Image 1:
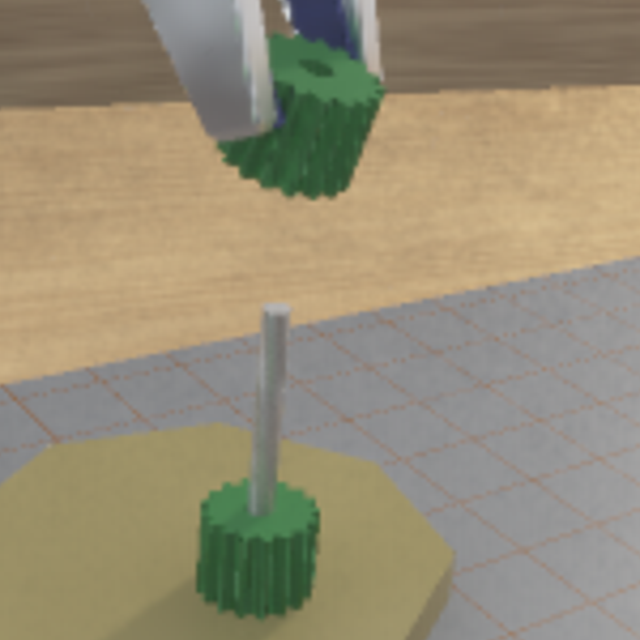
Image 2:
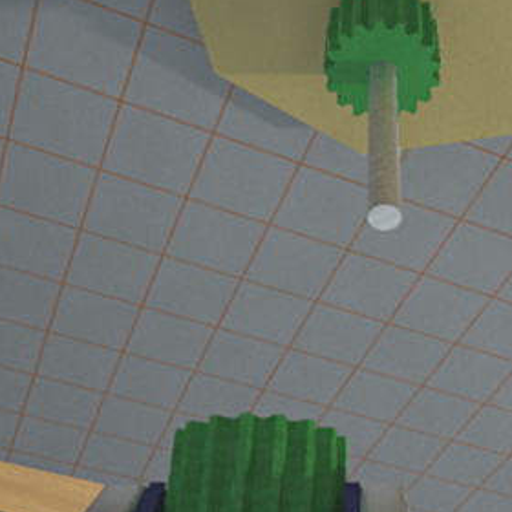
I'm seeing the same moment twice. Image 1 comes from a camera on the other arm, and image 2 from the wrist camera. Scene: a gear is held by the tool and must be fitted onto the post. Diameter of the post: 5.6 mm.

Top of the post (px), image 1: [276, 307]
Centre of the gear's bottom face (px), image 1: [282, 161]
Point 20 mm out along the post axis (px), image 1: [284, 209]
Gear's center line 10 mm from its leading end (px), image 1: [301, 111]
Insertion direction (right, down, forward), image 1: [-0.12, 0.93, 0.36]
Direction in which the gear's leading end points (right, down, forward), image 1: [-0.36, 0.81, 0.45]
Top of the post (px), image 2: [384, 217]
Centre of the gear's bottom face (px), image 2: [261, 441]
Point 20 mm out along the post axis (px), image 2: [386, 309]
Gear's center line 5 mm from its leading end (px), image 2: [258, 478]
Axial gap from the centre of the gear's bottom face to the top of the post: 35.8 mm
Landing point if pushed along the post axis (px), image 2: [282, 259]
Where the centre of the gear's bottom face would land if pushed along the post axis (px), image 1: [268, 352]
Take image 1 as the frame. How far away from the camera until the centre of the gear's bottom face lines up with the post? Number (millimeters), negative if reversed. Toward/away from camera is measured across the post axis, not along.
+19.9
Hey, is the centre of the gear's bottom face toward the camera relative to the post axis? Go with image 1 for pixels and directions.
Yes
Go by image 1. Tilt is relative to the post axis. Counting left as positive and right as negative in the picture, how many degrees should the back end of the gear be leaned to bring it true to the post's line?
14°
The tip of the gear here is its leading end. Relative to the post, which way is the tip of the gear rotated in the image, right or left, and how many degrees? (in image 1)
Left, 14 degrees
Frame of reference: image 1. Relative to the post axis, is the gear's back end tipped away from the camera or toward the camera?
Toward
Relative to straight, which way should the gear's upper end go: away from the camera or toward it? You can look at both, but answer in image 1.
Its upper end should go away from the camera.
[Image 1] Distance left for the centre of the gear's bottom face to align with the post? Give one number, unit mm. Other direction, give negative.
-0.9
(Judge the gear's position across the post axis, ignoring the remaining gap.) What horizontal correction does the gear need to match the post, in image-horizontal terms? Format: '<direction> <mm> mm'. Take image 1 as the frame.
right 0.9 mm
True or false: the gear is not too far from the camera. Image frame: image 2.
False
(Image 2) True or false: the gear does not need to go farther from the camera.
True
